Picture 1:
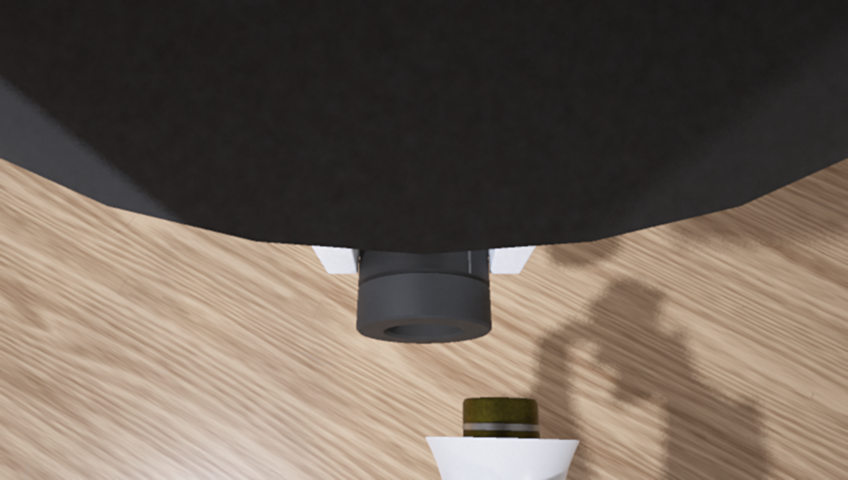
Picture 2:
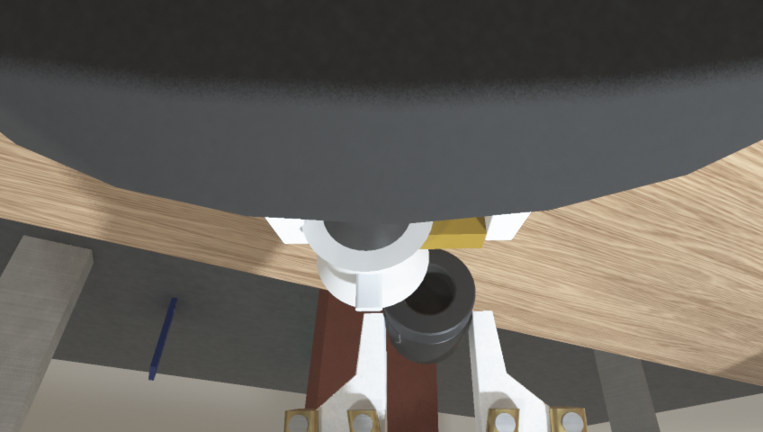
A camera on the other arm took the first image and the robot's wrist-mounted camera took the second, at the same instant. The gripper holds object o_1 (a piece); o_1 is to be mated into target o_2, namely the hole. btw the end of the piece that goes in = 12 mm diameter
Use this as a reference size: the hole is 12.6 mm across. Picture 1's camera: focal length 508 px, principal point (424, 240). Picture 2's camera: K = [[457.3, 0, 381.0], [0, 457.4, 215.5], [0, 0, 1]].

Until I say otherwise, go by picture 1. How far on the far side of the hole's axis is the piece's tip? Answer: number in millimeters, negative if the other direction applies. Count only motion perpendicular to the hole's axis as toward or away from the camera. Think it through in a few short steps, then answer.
Picture 1: tip at (499, 399), hole at (424, 332)
Picture 2: tip at (373, 266), hole at (428, 288)
Let g be the gap along the axis, d the offset away from picture 1's camera, and s the offset to the right in picture 1
s ≈ 12.1 mm
In picture 1 it looks 10.7 mm out along the axis: 0.98 g + 0.19 d - 0.01 s = 10.7
In picture 2 it looks 3.8 mm out along the axis: 0.38 g + 0.91 d - 0.17 s = 3.8
Solving: g = 10.7 mm, d = 2.0 mm
Answer: +2.0
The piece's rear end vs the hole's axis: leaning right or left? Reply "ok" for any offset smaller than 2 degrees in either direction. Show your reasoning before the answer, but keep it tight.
Tip at (499, 399)
10 mm back along its center line: (501, 467)
If it were straight, that would be at (503, 467)
The difference has a component of 1.4 px left
At about 6.53 px/mm, that's 1.4 / 6.53 = 0.2 mm
Its rear end leans asin(0.2 / 10) = 1° that way, so its tip points right
Answer: ok
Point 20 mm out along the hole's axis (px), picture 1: (424, 462)
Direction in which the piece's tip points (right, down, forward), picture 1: [0.02, -0.93, 0.36]
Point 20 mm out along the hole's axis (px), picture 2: (430, 250)
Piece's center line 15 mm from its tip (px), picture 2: (369, 233)
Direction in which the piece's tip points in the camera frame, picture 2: [0.04, 0.52, 0.85]
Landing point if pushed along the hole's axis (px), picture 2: (377, 285)
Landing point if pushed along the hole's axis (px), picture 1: (496, 333)
